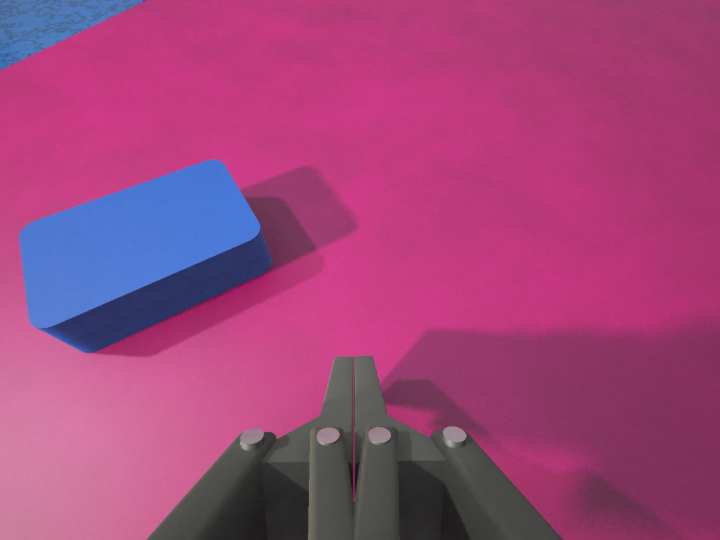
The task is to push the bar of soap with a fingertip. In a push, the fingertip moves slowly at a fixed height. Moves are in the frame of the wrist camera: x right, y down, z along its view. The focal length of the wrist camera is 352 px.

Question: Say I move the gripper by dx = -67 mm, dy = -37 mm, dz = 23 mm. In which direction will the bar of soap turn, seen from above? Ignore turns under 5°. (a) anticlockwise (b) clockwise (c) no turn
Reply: c
